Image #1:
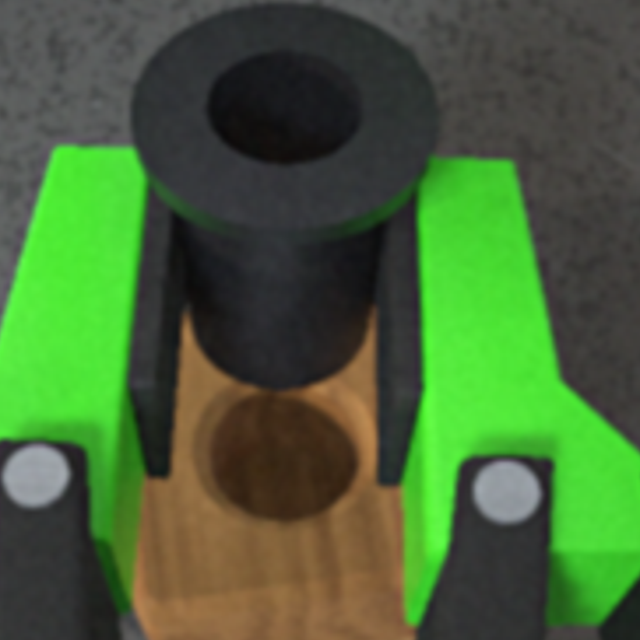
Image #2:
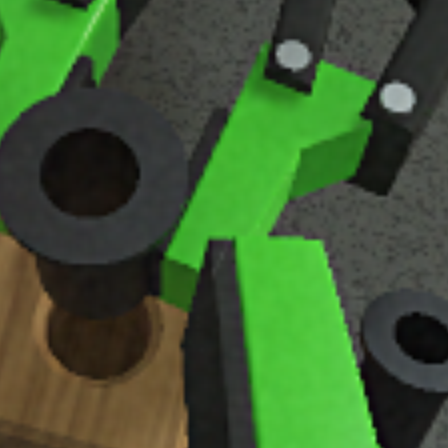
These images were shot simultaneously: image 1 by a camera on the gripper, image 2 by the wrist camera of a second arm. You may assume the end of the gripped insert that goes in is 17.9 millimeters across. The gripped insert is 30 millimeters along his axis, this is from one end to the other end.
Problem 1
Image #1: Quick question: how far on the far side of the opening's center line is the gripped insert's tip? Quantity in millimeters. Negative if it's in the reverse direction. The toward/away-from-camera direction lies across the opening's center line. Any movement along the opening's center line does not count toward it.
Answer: -0.2

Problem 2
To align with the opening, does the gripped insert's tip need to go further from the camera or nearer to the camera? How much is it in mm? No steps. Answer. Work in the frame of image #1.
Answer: Further, 0.2 mm

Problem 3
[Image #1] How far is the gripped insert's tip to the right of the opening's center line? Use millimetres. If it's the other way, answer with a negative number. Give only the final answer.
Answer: 0.2

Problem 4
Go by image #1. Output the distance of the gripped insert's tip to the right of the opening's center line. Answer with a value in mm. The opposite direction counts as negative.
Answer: 0.2

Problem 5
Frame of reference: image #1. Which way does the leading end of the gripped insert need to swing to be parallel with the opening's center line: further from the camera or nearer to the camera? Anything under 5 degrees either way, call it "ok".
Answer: ok
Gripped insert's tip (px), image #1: (280, 311)
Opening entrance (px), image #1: (284, 445)
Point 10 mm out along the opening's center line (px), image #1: (282, 406)
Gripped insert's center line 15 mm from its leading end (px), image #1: (282, 218)
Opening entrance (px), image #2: (98, 324)
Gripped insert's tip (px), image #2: (97, 261)
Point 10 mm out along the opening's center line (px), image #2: (98, 306)
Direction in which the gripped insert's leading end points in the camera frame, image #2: [0.13, 0.27, 0.96]
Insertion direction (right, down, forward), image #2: [0.09, 0.25, 0.96]
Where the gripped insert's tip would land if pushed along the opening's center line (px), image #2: (97, 323)
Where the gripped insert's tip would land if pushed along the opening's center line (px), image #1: (286, 446)

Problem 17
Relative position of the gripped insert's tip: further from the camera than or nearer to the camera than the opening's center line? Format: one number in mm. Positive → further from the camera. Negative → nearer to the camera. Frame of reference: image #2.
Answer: 0.2
